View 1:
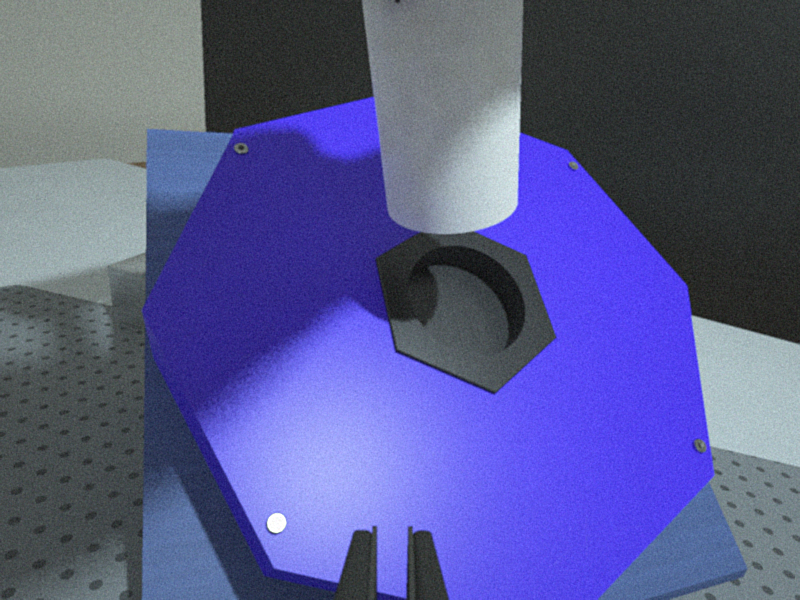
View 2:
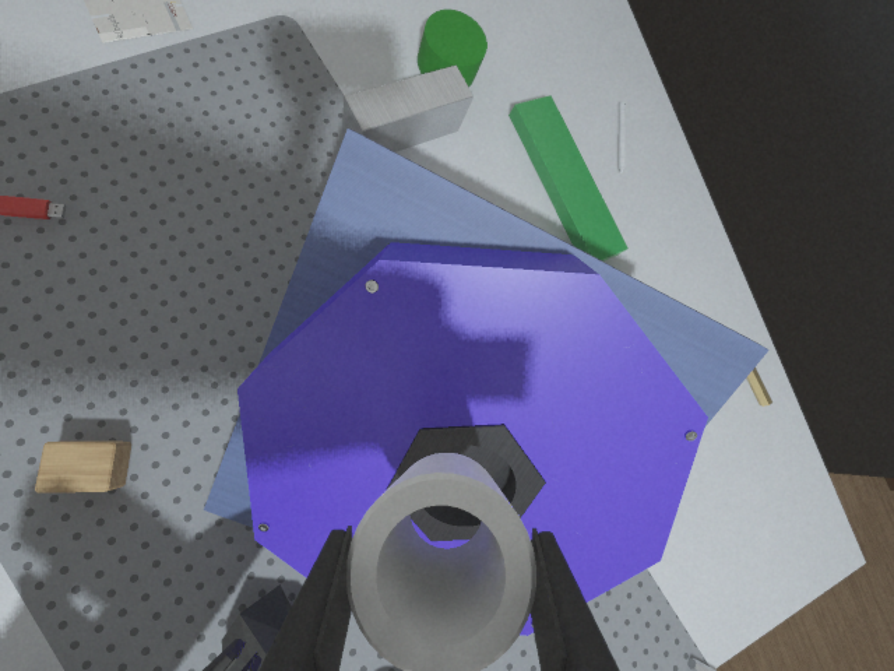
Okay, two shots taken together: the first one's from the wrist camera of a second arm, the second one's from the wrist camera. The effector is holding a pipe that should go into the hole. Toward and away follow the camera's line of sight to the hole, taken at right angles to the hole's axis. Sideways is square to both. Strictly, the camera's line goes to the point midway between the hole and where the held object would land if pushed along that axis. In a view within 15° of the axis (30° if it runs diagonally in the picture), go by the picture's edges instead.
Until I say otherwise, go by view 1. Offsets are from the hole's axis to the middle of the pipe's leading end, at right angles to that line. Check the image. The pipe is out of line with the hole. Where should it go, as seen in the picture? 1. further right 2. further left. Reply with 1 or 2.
1

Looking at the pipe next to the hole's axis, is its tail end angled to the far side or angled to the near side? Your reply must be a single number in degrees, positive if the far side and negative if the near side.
12.0

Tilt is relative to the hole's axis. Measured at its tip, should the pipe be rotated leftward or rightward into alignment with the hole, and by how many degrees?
Leftward, 30.9°

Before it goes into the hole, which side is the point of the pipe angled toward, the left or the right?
It's angled toward the right.

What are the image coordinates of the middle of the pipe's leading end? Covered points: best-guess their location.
(451, 202)

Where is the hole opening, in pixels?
(468, 297)

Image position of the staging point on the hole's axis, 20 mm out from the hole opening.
(493, 266)

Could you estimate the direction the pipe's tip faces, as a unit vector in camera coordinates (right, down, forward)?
[0.10, 0.81, 0.57]

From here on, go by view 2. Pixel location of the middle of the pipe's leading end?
(446, 509)

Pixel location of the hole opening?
(465, 487)

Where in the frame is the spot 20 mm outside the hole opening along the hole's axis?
(467, 523)

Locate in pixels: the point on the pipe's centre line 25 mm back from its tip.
(445, 525)

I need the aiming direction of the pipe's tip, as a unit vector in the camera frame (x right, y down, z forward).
[0.02, 0.19, 0.98]

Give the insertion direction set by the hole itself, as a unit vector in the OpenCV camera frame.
[0.00, -0.37, 0.93]

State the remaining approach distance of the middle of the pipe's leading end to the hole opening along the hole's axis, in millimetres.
33.4 mm

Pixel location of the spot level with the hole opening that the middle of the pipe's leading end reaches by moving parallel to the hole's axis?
(446, 449)

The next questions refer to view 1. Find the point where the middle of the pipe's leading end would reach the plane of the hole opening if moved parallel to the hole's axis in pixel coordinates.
(416, 264)
